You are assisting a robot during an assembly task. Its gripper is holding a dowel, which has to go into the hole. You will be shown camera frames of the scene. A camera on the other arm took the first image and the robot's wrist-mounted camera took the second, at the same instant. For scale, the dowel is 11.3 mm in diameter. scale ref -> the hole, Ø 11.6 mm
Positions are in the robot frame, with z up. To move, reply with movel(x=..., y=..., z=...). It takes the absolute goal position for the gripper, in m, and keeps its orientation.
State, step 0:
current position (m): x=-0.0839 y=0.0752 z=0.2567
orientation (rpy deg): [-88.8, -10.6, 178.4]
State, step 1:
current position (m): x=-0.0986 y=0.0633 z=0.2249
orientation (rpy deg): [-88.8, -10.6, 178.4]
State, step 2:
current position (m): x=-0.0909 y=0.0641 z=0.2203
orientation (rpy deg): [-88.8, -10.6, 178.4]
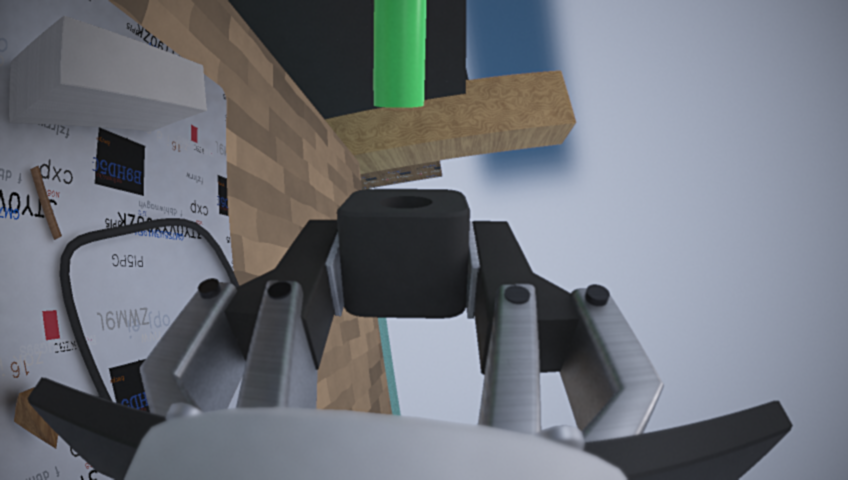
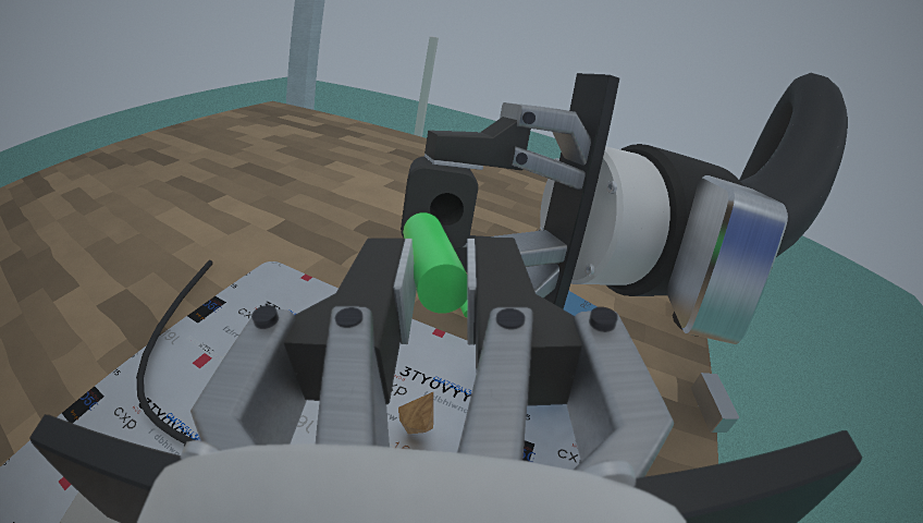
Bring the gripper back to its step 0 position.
movel(x=-0.0839, y=0.0752, z=0.2567)
